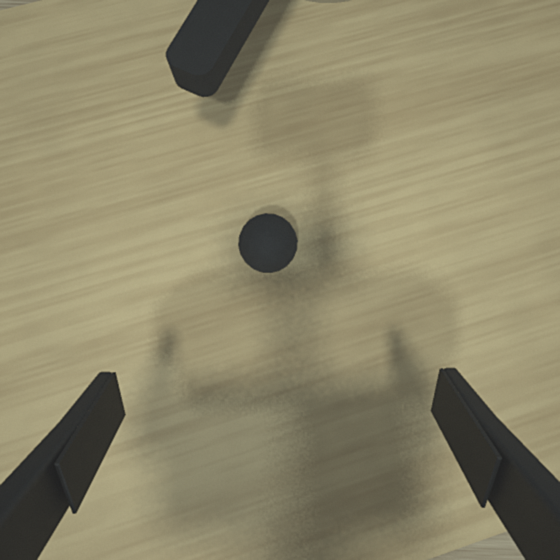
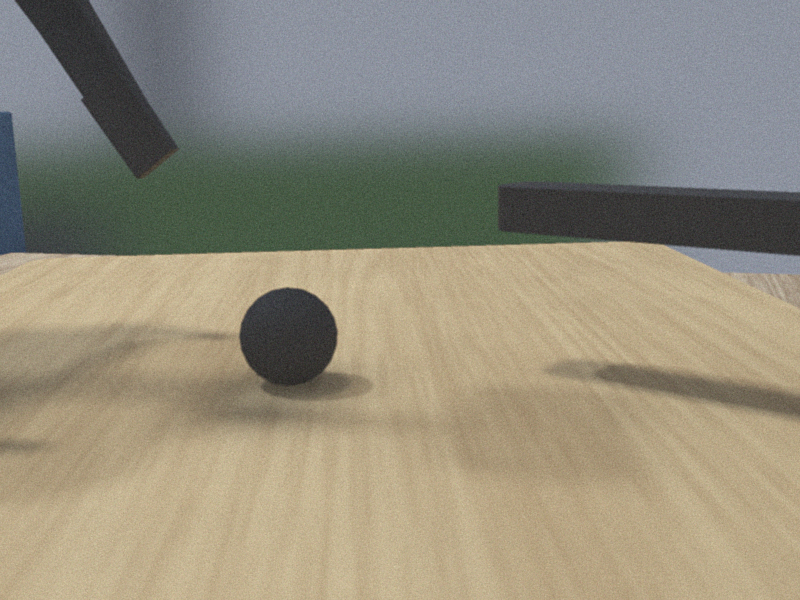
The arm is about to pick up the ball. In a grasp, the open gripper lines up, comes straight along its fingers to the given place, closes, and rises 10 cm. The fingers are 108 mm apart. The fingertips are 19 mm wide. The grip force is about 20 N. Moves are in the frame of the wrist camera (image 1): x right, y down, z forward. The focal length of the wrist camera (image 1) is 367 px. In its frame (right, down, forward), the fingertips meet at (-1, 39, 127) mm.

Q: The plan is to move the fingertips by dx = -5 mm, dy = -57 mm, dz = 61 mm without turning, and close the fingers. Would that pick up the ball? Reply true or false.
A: true

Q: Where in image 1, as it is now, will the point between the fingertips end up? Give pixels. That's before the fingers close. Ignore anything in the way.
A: (269, 244)

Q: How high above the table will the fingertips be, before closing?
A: 16 mm
